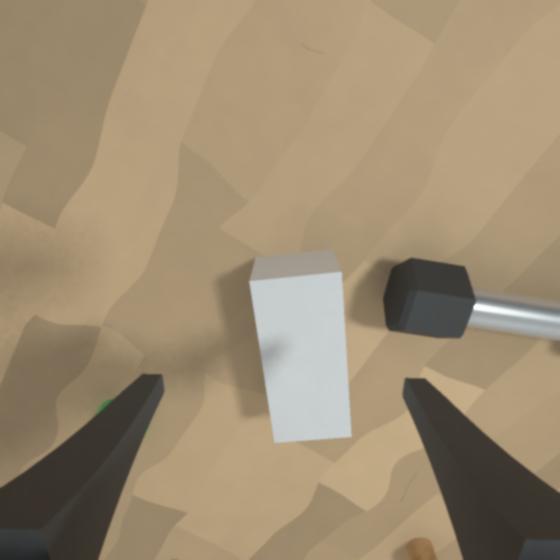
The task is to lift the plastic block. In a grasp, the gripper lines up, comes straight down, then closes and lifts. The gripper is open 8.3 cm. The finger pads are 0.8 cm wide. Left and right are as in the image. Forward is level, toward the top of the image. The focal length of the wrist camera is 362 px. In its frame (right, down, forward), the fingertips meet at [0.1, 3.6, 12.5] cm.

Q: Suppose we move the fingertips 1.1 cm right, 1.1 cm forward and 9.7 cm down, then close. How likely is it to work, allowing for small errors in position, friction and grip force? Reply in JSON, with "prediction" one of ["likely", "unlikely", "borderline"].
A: {"prediction": "likely"}

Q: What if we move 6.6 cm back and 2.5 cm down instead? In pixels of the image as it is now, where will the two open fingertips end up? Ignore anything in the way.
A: [195, 465] and [370, 468]
